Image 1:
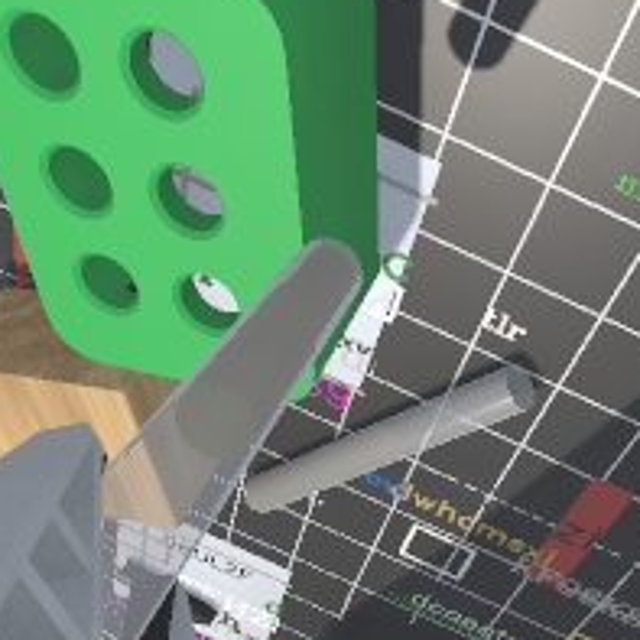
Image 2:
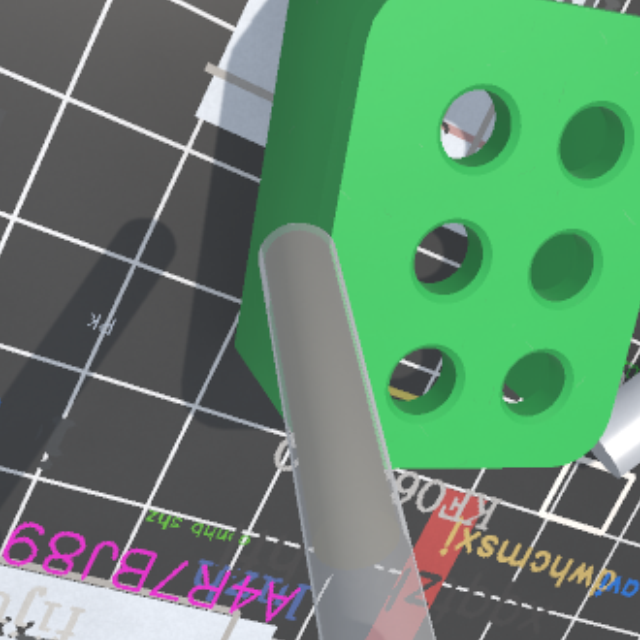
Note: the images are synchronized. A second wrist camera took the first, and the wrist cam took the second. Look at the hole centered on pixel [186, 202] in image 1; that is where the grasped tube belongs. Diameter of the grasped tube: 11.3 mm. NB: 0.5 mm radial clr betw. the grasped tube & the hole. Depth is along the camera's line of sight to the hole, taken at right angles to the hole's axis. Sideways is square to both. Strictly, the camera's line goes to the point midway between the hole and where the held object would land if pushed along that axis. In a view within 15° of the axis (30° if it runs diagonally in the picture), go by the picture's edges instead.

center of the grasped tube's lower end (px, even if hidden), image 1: (329, 271)
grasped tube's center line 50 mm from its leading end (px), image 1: (232, 401)
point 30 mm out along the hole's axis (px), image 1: (98, 302)
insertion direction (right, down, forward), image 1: [0.31, -0.73, 0.61]
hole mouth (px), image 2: (451, 261)
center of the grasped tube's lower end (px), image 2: (296, 252)
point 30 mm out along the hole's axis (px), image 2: (540, 330)
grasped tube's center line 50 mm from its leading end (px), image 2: (348, 501)
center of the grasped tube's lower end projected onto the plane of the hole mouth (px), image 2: (280, 235)
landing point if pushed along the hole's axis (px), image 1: (347, 244)

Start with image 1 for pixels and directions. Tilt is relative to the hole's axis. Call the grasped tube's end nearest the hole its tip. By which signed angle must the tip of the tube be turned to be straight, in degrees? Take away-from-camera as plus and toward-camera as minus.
-18°

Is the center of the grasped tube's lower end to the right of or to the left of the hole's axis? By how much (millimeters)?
right, 25 mm
